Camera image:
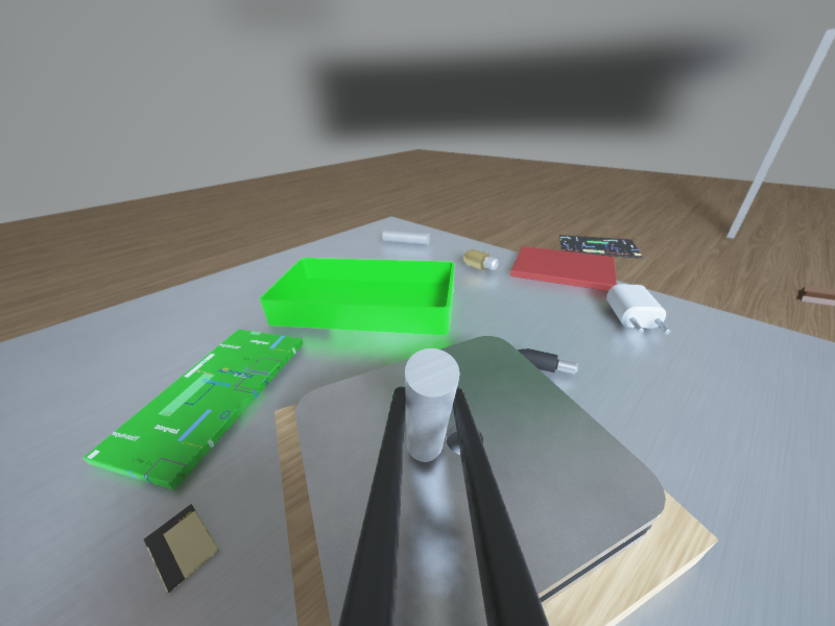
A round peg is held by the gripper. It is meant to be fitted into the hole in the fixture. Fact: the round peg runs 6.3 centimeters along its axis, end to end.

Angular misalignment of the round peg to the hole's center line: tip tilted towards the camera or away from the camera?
away
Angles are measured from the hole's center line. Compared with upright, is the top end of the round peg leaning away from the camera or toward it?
toward
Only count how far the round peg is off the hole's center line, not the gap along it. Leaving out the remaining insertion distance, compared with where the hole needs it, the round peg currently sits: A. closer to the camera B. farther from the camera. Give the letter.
A
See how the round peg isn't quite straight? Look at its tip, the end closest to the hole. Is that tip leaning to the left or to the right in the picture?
Left
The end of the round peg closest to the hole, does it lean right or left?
It leans left.
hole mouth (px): (464,438)
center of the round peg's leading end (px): (424,442)
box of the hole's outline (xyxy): [445, 423, 483, 455]
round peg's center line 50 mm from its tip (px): (430,392)
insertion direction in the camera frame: [0.04, 0.84, 0.55]
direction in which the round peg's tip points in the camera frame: [-0.02, 0.63, 0.78]
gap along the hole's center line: 4 mm
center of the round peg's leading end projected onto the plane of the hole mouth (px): (424,448)
